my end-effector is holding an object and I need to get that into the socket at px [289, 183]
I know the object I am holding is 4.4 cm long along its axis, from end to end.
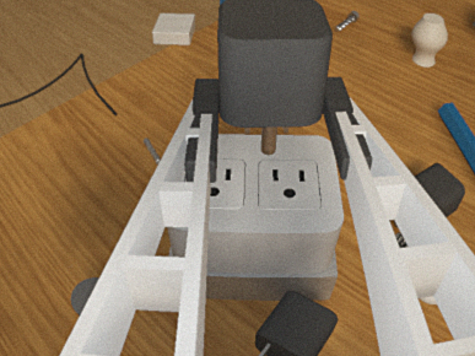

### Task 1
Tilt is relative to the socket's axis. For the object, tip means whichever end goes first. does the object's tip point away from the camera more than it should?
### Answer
no

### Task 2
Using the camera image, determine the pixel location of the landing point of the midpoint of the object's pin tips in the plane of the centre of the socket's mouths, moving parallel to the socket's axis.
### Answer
[260, 244]

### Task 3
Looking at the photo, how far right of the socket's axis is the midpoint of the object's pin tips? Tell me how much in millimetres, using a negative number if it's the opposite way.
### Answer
-9.9

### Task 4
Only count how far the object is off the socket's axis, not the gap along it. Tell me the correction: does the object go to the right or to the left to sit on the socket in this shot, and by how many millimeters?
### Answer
To the right, 9.9 millimeters

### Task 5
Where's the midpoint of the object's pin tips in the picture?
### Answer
[267, 138]

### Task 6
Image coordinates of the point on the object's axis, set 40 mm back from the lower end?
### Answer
[272, 30]

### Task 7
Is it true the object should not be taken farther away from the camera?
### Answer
No

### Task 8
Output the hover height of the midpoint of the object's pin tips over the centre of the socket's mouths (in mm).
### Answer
64.4 mm

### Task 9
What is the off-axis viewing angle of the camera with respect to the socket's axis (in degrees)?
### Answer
40°
